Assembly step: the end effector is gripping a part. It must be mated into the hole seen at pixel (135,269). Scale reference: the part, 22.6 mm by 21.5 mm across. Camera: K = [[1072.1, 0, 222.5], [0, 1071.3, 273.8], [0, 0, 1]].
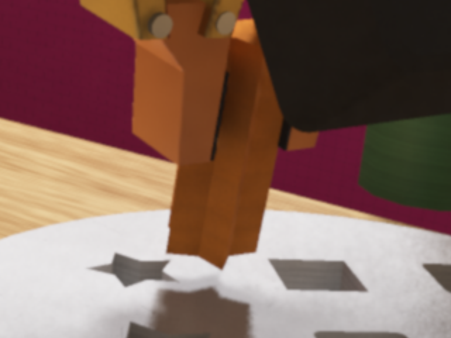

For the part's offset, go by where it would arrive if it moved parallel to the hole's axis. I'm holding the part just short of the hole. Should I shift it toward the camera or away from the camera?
I should shift it away from the camera.
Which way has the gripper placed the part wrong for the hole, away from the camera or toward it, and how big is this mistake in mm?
Toward the camera, 4.8 mm.
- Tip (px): (206, 245)
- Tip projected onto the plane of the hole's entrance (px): (202, 283)
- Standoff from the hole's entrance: 9.7 mm
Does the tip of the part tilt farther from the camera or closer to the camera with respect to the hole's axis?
Farther
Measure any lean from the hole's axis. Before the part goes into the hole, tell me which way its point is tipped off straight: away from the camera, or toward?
Away
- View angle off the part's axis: 63 degrees
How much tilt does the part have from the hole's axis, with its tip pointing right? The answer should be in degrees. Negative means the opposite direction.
-3
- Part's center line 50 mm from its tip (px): (243, 40)
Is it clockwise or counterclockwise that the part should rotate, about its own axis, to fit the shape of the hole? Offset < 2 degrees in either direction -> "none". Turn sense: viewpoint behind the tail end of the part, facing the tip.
Clockwise
